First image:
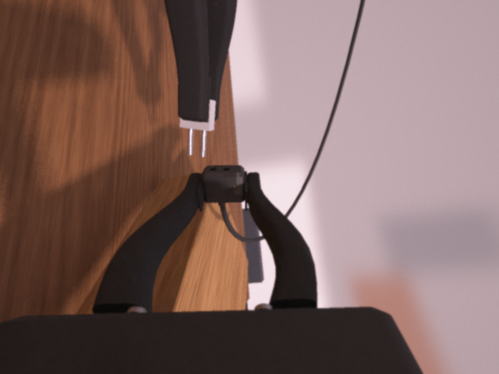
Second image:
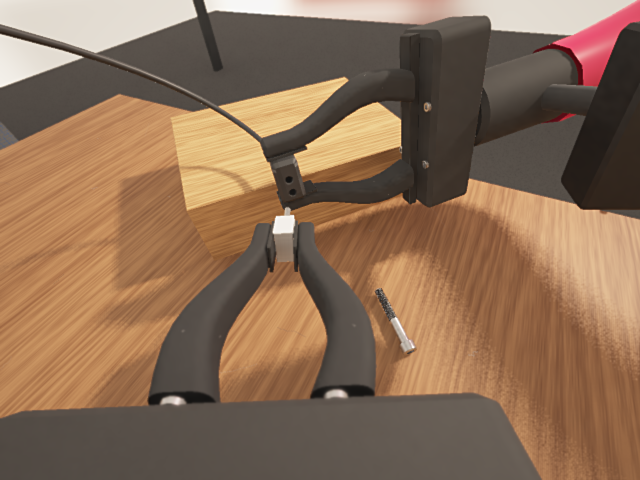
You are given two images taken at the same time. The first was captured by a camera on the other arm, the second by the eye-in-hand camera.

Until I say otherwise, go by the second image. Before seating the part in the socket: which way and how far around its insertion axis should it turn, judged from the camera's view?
counterclockwise 10°

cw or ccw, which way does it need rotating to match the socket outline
ccw

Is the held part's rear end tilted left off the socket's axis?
yes

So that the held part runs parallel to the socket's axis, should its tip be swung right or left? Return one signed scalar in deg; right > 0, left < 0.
-10

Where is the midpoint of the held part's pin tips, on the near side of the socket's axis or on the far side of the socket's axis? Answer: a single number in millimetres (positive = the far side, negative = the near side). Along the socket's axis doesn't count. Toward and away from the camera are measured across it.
13.9

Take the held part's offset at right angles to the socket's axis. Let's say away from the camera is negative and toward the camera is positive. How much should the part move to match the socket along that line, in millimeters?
+13.9 mm

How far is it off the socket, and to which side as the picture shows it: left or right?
6.7 mm to the left

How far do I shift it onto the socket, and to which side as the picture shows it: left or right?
6.7 mm to the right

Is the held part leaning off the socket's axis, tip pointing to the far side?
yes

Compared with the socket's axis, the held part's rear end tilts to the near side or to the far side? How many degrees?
near side, 7°

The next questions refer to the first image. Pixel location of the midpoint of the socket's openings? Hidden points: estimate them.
(219, 168)

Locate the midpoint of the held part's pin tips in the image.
(196, 155)

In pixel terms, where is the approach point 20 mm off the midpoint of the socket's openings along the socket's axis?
(216, 135)

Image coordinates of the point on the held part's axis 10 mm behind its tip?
(196, 138)

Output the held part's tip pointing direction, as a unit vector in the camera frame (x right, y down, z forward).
[-0.11, 0.94, 0.31]

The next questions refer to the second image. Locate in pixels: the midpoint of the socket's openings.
(291, 186)

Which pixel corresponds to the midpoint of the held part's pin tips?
(288, 216)

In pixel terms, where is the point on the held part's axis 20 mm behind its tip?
(286, 234)

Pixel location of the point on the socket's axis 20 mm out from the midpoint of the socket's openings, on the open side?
(297, 204)

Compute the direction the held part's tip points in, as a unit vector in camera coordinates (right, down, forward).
[-0.04, -0.54, 0.84]

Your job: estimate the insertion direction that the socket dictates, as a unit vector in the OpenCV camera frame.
[-0.24, -0.59, 0.77]

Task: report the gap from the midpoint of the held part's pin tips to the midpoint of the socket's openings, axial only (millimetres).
6.2 mm

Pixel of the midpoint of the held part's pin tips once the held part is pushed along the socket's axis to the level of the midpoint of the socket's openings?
(286, 210)

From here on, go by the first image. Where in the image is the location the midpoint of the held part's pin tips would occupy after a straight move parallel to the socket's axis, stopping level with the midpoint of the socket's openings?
(197, 164)
